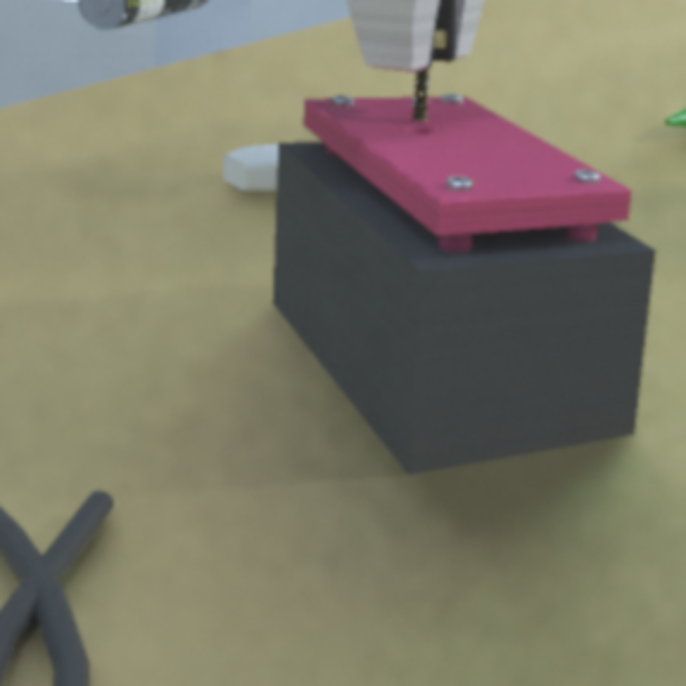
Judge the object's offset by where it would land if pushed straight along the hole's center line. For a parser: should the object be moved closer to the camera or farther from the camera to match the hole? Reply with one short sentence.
It should be moved closer to the camera.
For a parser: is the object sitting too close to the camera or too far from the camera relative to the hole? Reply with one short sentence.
It is too far from the camera.
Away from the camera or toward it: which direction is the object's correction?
Toward the camera.
